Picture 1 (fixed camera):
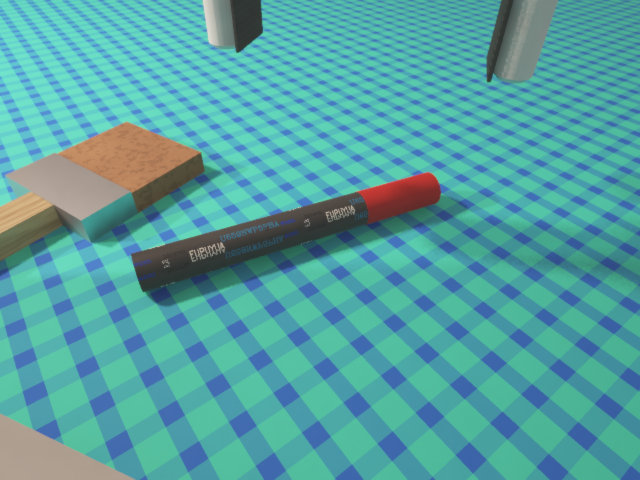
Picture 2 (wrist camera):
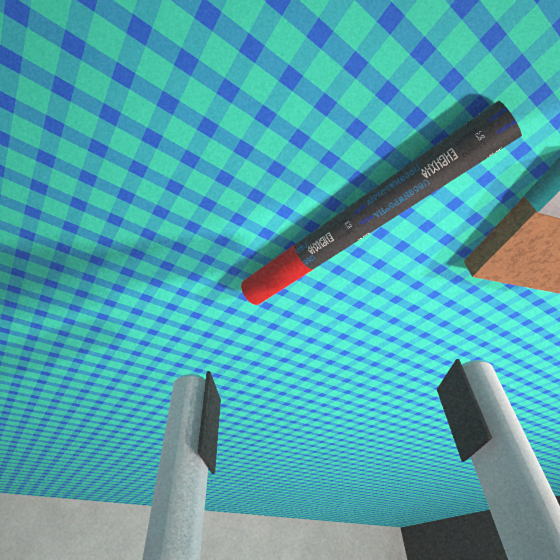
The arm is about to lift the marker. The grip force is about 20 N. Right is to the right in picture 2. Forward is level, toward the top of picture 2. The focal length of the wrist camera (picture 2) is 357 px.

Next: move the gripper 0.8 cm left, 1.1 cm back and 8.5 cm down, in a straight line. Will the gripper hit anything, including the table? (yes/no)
yes

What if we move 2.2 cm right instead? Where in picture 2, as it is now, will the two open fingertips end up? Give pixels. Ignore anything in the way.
(276, 383) and (505, 372)

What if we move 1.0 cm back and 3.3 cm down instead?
(225, 327) and (412, 318)

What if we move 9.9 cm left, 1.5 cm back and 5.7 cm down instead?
(31, 299) and (199, 290)

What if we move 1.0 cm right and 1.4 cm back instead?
(245, 400) and (457, 390)
